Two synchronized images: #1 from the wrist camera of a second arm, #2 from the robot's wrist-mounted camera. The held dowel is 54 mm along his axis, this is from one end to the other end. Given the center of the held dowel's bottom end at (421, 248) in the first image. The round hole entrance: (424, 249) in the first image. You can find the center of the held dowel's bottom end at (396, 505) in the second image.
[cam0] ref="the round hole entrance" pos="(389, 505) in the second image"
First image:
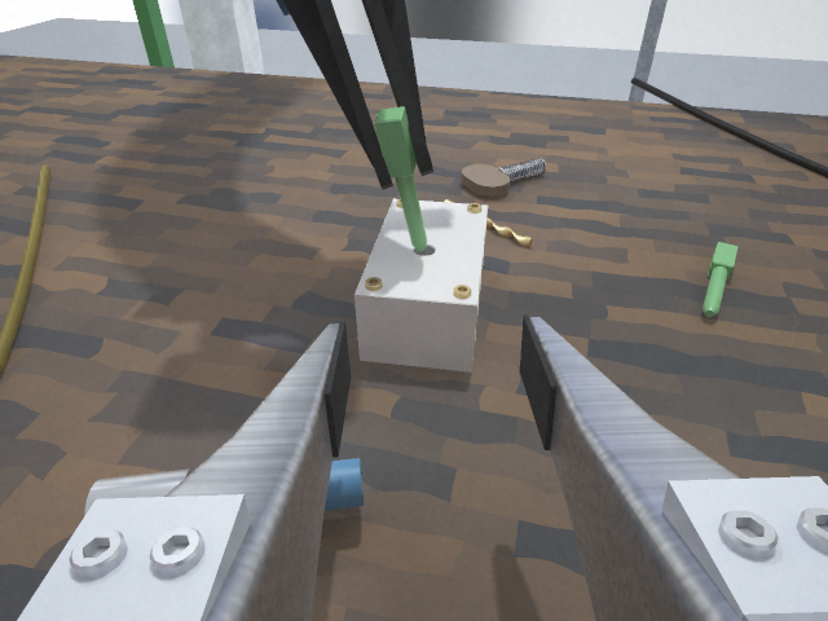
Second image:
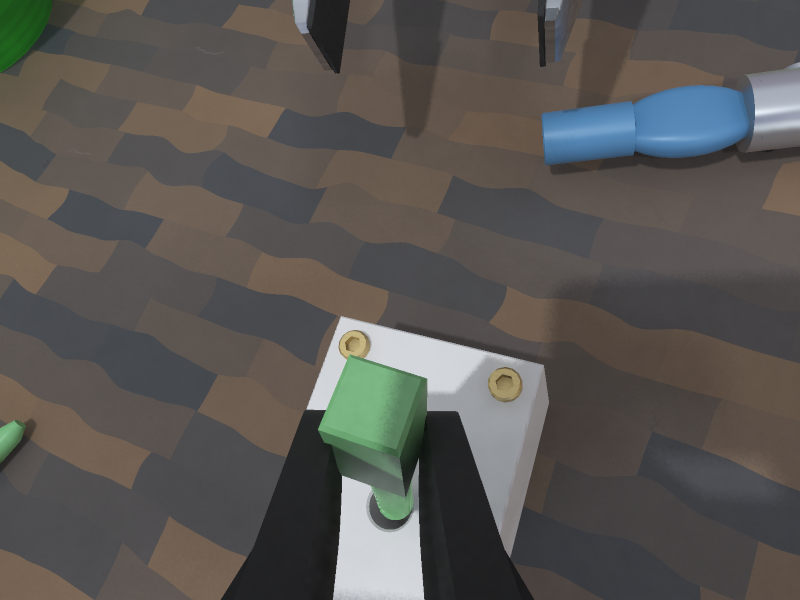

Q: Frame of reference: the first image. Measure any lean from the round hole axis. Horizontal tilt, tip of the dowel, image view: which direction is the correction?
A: Left
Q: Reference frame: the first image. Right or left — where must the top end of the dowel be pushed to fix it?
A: It must be pushed to the right.
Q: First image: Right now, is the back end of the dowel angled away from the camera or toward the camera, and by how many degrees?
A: Toward the camera, 8 degrees
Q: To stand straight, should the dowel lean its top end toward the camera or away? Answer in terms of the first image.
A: away
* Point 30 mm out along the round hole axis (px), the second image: (330, 487)
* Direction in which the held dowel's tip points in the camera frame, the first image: [0.19, 0.69, 0.70]
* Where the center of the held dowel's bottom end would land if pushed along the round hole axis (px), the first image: (421, 249)
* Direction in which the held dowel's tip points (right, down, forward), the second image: [0.04, 0.48, 0.88]
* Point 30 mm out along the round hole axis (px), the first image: (425, 173)
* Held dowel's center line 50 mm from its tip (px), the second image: (375, 413)
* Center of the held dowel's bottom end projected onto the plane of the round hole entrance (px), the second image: (397, 505)
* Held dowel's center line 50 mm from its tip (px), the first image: (391, 124)
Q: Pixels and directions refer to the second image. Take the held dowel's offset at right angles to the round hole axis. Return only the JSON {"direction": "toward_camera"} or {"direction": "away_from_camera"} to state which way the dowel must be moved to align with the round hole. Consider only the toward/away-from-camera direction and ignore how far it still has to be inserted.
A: {"direction": "away_from_camera"}
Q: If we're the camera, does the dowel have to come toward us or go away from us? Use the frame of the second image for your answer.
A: away from us
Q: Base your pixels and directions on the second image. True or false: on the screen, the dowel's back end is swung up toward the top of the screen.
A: True
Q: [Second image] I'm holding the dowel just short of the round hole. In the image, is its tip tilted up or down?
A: Down
